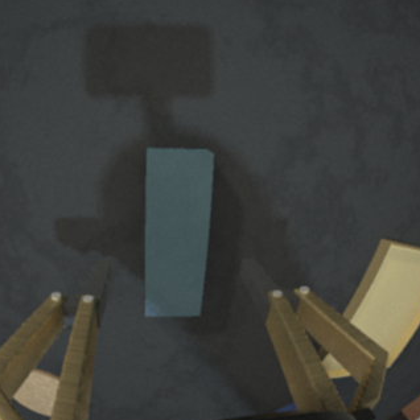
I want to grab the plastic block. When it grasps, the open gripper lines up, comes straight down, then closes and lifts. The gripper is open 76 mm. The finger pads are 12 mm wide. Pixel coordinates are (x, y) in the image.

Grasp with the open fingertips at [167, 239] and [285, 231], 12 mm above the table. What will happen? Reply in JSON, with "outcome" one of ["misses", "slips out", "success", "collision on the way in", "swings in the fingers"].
{"outcome": "collision on the way in"}
